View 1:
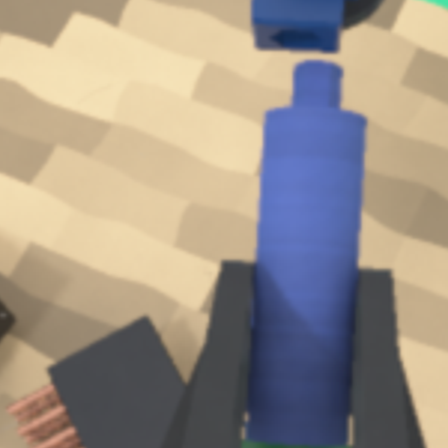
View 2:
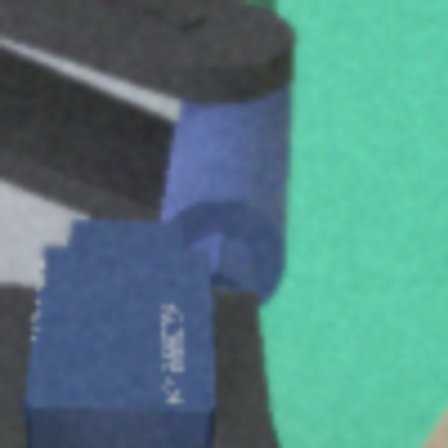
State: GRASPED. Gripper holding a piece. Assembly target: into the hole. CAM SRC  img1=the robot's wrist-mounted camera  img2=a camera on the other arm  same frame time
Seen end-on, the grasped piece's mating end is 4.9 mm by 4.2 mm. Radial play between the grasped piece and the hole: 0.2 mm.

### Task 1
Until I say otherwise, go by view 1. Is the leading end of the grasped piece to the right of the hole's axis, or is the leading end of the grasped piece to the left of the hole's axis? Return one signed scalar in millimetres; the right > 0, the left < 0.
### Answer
2

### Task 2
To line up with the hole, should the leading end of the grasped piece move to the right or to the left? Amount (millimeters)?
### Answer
left, 2 mm

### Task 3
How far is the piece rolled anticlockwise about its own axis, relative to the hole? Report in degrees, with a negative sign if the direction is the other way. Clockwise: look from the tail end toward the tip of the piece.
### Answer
-1

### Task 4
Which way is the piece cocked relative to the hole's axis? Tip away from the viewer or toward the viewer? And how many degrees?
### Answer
toward, 4°

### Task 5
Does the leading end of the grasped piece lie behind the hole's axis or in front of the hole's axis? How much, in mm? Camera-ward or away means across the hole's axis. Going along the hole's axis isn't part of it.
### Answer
behind, 6 mm
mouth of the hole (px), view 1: (296, 39)
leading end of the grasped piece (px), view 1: (318, 65)
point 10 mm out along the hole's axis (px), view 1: (290, 143)
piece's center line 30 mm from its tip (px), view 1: (300, 368)
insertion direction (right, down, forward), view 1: [0.06, -0.99, 0.12]
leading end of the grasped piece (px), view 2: (216, 299)
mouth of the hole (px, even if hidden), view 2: (125, 272)
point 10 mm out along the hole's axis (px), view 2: (127, 201)
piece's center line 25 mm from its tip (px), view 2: (233, 136)
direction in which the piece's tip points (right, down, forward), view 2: [-0.12, 0.55, -0.83]
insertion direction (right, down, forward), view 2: [-0.04, 0.55, -0.83]
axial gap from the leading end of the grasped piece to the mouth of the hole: 0 mm
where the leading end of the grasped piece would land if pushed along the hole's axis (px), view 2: (216, 301)
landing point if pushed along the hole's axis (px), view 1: (318, 63)

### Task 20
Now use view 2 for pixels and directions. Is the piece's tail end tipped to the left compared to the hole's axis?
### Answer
no
